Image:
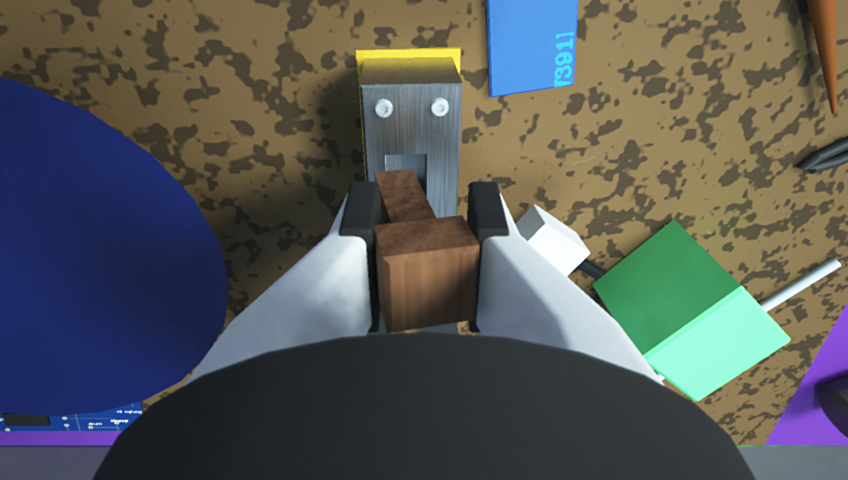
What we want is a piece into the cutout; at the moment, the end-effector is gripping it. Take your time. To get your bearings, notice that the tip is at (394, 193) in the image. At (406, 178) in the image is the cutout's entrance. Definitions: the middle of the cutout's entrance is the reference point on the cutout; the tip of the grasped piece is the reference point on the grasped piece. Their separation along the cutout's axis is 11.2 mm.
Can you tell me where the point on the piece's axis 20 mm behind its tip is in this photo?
(410, 234)

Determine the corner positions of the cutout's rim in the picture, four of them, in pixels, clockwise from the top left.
(384, 154), (427, 153), (427, 201), (386, 202)

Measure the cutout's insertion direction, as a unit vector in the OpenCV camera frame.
[-0.05, -0.56, 0.83]

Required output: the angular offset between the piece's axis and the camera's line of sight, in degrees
28.3

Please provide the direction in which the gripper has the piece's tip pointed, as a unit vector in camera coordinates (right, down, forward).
[-0.22, -0.52, 0.83]

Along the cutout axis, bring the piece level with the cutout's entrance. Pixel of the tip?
(393, 173)

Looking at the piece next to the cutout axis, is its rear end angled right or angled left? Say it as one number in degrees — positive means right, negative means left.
9.6

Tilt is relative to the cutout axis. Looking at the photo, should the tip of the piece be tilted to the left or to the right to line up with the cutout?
To the right.

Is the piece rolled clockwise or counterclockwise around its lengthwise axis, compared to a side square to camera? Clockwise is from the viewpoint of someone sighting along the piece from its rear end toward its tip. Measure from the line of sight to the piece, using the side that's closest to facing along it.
clockwise

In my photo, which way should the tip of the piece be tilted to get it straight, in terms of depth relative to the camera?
Toward the camera

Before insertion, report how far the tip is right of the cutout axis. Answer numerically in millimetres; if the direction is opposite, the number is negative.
-3.3

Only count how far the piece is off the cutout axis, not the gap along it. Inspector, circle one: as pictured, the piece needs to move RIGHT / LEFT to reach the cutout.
Right

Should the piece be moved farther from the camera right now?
Yes

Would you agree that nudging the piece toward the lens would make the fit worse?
Yes
